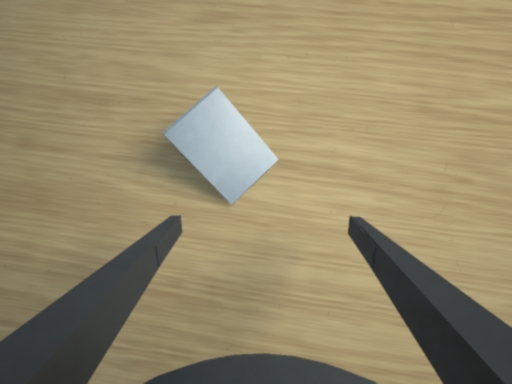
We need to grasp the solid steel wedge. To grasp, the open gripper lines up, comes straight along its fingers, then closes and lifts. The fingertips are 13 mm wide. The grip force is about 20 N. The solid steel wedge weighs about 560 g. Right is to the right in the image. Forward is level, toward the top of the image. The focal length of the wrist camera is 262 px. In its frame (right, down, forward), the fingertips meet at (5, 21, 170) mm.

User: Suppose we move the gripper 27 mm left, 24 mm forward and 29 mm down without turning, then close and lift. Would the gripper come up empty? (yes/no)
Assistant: yes

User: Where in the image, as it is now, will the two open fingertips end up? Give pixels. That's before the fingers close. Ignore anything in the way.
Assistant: (160, 196) and (298, 197)
